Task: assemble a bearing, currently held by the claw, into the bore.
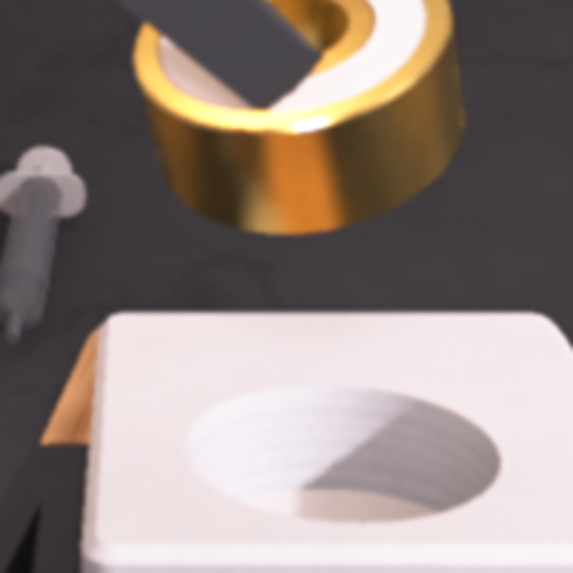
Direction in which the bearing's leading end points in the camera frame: [0.20, 0.84, 0.51]
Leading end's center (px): (308, 128)
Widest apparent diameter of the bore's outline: 315 px
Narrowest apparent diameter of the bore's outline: 137 px

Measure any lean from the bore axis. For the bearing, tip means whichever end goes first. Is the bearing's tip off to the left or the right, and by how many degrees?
The right, 9°

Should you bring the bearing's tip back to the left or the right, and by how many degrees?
The left, 9°
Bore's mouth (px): (341, 447)

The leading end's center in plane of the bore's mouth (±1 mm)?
No
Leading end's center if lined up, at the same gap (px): (347, 132)
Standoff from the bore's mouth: 27.0 mm
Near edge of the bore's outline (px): (342, 522)
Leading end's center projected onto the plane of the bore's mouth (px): (303, 441)

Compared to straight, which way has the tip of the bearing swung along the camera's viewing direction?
Away from the camera

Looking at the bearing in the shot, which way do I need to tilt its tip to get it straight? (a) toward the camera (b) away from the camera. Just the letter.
a
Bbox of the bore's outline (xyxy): [186, 385, 500, 522]
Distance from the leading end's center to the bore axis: 3.3 mm
